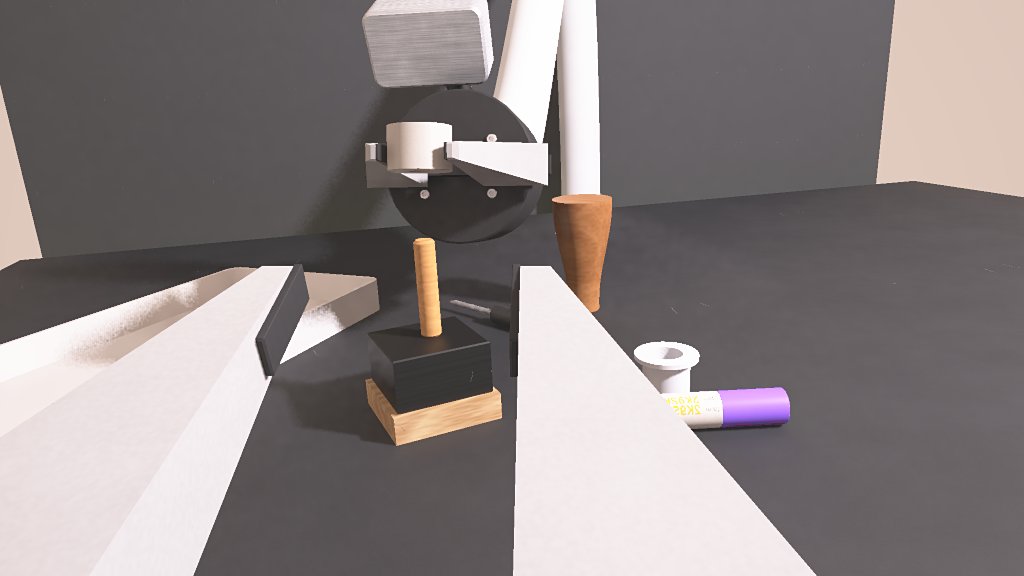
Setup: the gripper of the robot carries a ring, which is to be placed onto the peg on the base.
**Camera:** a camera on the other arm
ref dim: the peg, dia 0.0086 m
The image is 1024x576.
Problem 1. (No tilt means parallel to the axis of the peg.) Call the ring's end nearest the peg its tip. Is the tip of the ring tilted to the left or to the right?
The tip is tilted to the left.
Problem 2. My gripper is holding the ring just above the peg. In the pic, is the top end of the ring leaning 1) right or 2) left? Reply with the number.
1
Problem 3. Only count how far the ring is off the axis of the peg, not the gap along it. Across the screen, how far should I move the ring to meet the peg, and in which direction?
0.9 mm to the left
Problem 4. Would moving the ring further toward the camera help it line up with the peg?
Yes
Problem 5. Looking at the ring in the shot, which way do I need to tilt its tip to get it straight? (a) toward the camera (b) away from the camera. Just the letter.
b
